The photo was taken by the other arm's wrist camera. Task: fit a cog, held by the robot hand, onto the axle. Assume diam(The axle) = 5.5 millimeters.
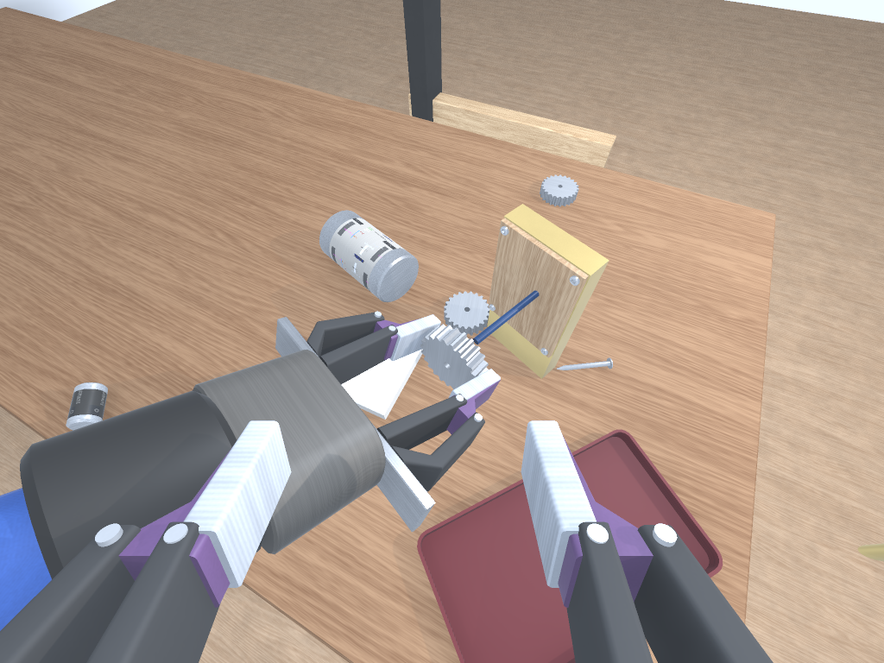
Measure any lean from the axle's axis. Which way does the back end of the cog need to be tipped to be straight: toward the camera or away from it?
The back end needs to be tipped away from the camera.
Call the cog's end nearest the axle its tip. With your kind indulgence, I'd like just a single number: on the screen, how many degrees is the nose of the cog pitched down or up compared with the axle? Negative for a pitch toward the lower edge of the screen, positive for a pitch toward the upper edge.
+5°
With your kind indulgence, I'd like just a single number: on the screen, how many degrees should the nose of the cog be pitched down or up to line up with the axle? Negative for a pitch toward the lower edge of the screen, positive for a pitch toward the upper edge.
-5°
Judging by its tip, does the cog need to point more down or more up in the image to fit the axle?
down
